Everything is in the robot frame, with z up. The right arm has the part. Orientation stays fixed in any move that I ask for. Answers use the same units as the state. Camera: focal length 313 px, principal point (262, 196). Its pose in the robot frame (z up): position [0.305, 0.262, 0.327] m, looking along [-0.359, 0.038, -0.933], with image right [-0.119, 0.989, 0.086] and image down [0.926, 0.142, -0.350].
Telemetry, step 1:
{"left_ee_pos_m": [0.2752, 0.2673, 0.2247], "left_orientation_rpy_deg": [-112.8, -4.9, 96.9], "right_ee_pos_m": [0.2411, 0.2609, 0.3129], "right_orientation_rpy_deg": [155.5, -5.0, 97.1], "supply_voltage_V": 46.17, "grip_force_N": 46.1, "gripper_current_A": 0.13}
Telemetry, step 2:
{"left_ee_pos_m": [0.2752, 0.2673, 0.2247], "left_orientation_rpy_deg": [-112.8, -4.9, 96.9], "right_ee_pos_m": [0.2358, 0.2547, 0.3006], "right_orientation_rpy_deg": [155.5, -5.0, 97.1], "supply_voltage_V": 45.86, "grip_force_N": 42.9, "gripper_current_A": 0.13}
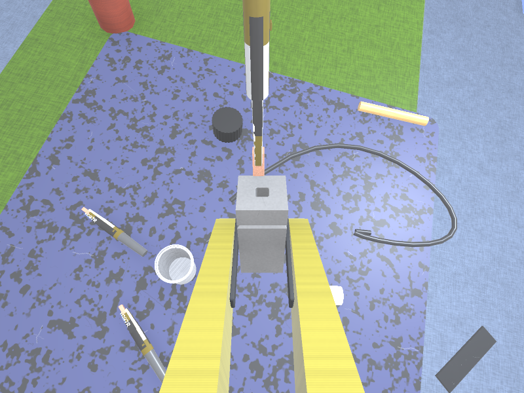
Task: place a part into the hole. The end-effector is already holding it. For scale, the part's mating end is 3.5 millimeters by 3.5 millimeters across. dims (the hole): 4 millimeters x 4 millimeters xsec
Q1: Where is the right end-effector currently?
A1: [0.2358, 0.2547, 0.3006]
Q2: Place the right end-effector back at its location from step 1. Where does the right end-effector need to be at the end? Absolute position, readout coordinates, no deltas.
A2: [0.2411, 0.2609, 0.3129]
